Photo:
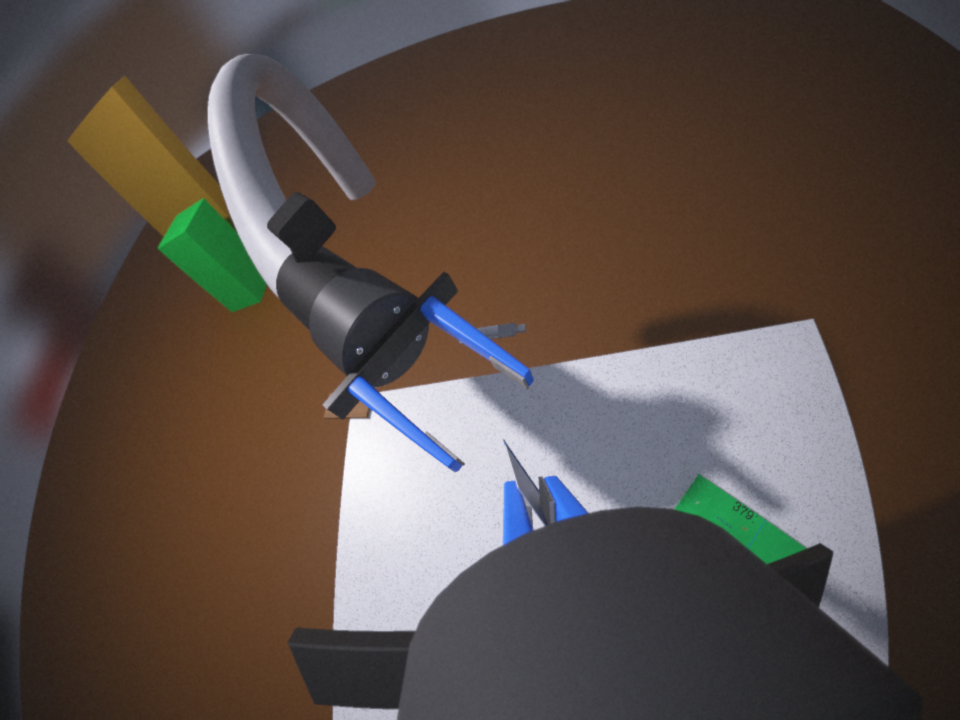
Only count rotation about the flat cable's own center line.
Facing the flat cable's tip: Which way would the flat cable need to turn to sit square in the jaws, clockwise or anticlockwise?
anticlockwise
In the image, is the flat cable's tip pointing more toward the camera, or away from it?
away
